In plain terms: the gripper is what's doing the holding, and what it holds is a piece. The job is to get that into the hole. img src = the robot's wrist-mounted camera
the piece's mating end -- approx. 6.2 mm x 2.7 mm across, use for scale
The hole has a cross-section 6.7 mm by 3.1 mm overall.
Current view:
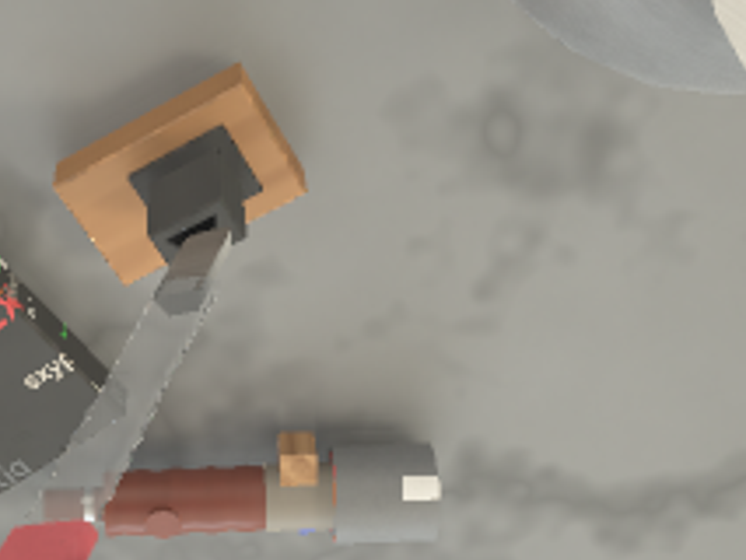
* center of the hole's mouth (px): (197, 237)
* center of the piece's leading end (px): (217, 233)
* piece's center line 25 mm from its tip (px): (155, 347)
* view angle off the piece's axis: 34.0°
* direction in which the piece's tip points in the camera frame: [0.29, -0.57, 0.77]
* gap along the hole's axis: 0.29 cm
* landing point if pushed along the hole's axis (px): (216, 222)
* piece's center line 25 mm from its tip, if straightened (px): (224, 348)
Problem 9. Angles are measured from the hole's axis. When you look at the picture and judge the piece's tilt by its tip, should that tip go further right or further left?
The tip should go further left.
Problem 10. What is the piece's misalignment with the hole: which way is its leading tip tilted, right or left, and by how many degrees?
Right, 17.4 degrees
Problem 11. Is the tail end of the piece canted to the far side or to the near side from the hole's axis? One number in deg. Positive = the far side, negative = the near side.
0.6
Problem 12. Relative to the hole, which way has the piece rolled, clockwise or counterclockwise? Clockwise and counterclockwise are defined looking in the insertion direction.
clockwise
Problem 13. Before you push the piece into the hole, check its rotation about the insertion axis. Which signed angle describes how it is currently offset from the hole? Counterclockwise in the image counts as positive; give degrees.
-8.6°
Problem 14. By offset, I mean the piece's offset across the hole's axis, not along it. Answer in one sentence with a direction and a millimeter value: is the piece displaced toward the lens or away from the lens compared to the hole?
It is displaced 2.1 mm toward the lens.
